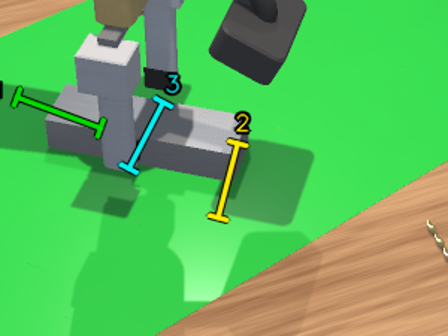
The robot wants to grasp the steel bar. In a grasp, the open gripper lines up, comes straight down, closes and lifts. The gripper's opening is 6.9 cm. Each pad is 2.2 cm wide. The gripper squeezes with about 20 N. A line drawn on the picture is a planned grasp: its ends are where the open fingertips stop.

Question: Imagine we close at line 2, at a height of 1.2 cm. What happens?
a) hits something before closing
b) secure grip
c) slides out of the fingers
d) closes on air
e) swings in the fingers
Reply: a
